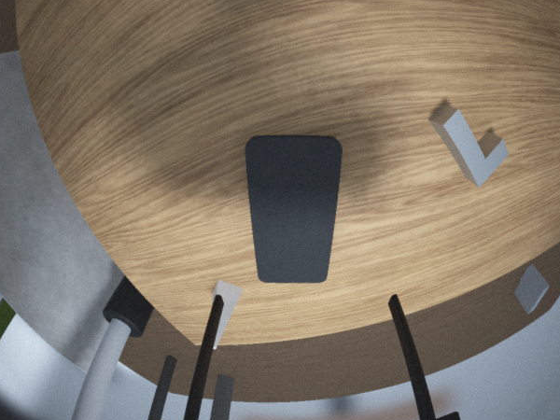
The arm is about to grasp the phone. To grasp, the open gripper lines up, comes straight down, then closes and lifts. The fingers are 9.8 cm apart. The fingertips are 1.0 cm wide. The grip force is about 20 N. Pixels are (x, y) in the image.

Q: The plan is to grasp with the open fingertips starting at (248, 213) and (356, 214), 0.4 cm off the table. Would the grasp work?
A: Yes.
